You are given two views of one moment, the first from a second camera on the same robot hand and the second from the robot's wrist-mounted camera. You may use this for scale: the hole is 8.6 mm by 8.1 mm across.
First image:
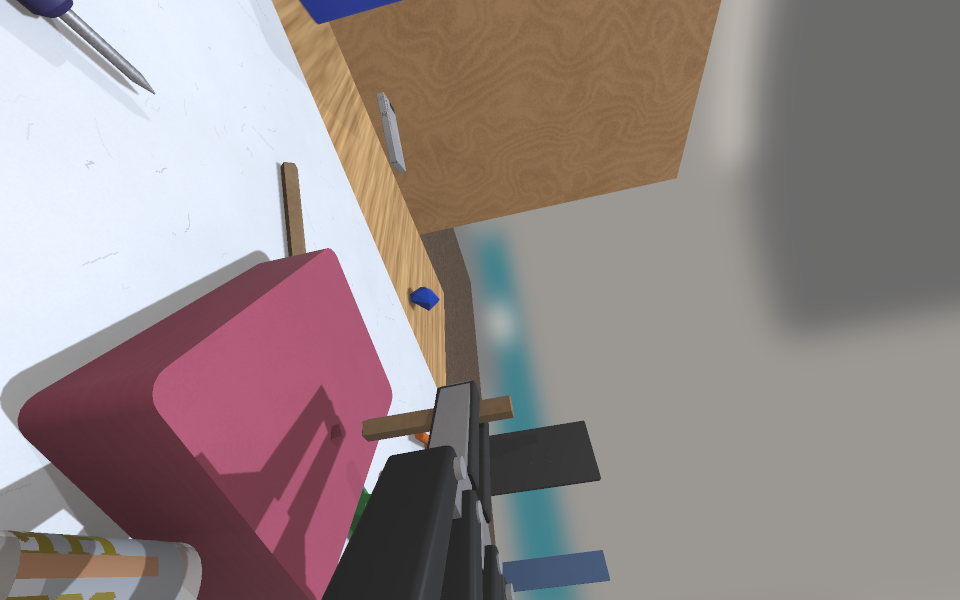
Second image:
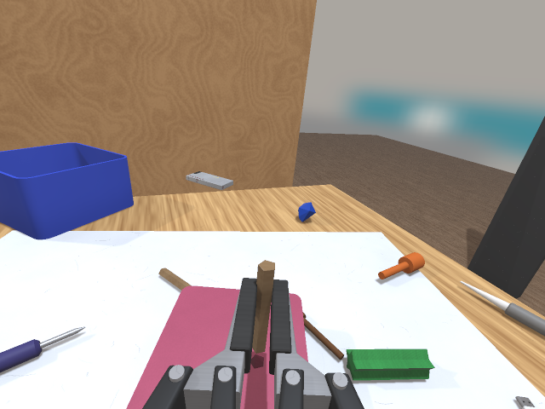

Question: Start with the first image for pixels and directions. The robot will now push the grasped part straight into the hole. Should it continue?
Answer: Yes. It's lined up and straight, so slide it straight in.
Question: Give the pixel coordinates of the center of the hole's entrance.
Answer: x=336, y=434
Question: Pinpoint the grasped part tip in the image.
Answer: x=366, y=429
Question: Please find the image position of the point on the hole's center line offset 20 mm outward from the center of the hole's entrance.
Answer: x=387, y=426
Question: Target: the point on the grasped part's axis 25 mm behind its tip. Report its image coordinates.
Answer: x=431, y=419
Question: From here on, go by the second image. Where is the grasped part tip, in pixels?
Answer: x=258, y=347
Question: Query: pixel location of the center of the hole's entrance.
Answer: x=257, y=361
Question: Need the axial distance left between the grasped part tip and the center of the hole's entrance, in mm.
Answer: 12
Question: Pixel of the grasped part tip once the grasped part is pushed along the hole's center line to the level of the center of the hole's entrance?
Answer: x=257, y=361
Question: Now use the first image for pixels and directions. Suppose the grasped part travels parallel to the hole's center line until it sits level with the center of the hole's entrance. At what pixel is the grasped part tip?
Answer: x=336, y=434
